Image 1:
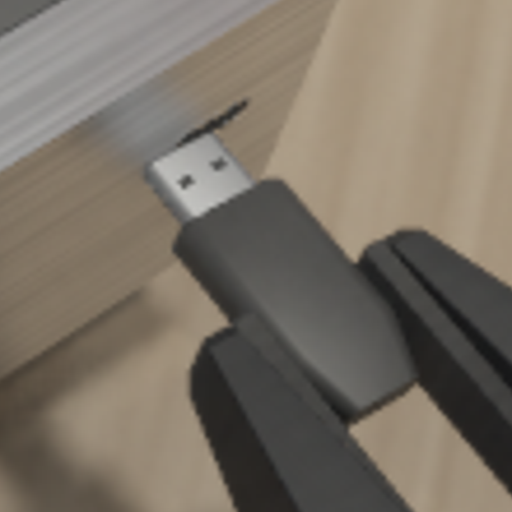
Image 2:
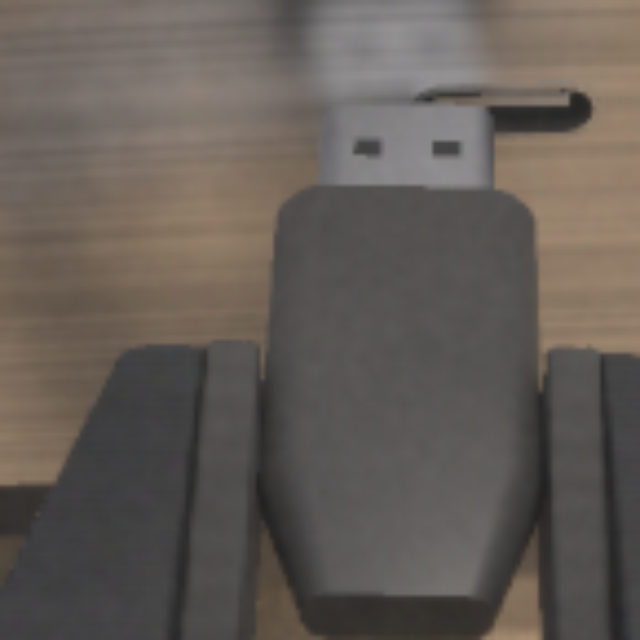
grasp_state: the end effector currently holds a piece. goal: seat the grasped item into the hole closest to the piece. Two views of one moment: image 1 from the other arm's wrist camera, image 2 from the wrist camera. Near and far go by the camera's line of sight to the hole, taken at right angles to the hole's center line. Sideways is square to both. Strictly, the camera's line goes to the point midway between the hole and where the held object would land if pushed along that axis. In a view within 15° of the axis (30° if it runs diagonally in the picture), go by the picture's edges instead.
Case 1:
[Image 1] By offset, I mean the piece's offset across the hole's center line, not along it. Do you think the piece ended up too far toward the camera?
Yes
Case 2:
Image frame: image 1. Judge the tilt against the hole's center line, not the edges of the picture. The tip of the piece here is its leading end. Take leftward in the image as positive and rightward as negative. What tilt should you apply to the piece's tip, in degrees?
4°
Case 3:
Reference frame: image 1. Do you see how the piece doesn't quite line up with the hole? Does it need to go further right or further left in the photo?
It needs to go further right.
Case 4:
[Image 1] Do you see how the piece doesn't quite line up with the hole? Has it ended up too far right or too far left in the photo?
It's ended up too far left.
